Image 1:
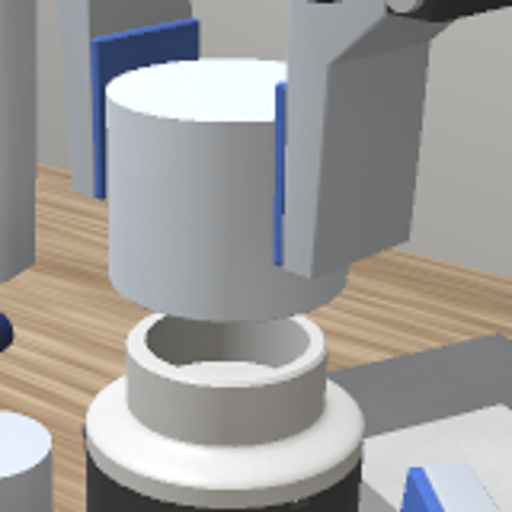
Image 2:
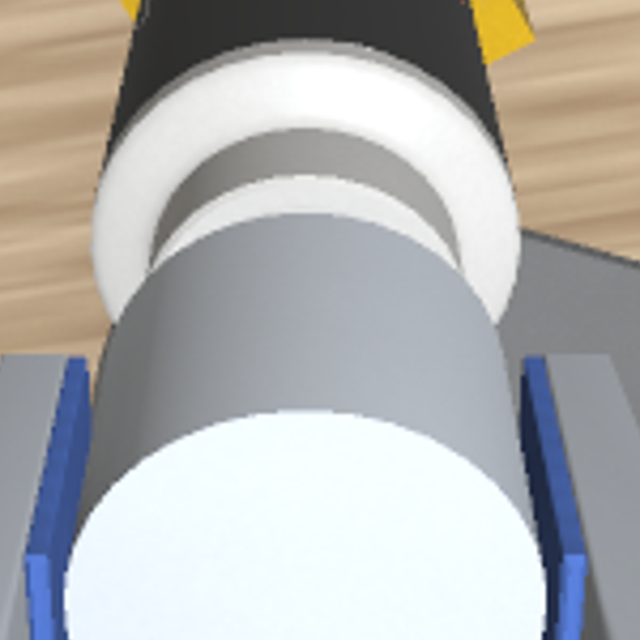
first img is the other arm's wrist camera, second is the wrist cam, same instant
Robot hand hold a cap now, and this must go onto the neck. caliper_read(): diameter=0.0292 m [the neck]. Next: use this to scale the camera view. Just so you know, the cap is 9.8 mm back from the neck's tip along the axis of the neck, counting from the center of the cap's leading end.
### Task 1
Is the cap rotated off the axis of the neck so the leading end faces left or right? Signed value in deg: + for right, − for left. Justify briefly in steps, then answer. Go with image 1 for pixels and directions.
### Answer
Leading end at (228, 274)
20 mm back along its center line: (230, 139)
If it were straight, that would be at (230, 139)
The difference has a component of 0.0 px right
At about 7.29 px/mm, that's 0.0 / 7.29 = 0.0 mm
Its rear end leans asin(0.0 / 20) = 0° that way
So: 0

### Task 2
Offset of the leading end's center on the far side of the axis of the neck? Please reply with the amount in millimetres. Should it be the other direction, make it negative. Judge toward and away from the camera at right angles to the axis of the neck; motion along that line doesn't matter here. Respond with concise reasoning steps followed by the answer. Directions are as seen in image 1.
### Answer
Image 1: leading end at (228, 274), neck at (227, 338)
Image 2: leading end at (305, 386), neck at (305, 322)
Let g be the gap along the axis, d the offset away from image 1's camera, and s the offset to the right in image 1
s ≈ 0.0 mm
In image 1 it looks 8.9 mm out along the axis: 0.91 g + 0.42 d = 8.9
In image 2 it looks 0.0 mm across the axis (right is positive): 0.7 d - 0.71 s = 0.0
Solving: g = 9.8 mm, d = 0.0 mm
So: 0.0
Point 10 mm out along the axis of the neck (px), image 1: (228, 273)
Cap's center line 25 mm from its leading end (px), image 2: (305, 590)
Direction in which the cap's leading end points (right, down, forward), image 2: [0.00, -0.40, 0.92]
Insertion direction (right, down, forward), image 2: [0.00, -0.40, 0.92]
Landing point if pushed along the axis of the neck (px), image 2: (305, 322)
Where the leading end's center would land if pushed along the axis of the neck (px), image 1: (227, 338)
